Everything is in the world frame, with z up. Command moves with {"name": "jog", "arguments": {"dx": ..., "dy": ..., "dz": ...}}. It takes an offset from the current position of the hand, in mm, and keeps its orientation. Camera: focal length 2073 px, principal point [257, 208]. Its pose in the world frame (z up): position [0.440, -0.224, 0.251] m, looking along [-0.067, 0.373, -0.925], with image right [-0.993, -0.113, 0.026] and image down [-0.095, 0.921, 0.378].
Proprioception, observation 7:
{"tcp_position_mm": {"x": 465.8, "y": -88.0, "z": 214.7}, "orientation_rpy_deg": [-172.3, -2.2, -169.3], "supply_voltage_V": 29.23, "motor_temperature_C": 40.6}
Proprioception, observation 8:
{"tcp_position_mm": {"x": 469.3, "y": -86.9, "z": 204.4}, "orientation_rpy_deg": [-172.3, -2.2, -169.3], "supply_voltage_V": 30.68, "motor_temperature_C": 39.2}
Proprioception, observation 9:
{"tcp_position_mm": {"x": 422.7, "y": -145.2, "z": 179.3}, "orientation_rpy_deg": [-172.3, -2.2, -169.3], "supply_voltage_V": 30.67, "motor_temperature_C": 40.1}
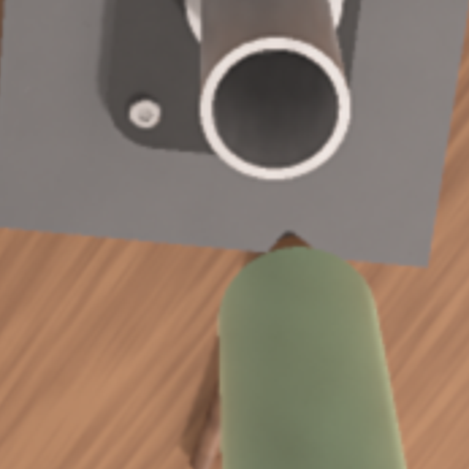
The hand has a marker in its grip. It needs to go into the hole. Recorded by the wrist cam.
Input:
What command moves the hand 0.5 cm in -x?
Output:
{"name": "jog", "arguments": {"dx": -5.0, "dy": 0.0, "dz": 0.0}}
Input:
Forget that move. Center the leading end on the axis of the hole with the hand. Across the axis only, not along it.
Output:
{"name": "jog", "arguments": {"dx": 0.0, "dy": 0.0, "dz": 0.0}}
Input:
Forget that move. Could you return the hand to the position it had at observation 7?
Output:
{"name": "jog", "arguments": {"dx": 43.1, "dy": 57.2, "dz": 35.4}}
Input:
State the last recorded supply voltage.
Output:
30.67 V
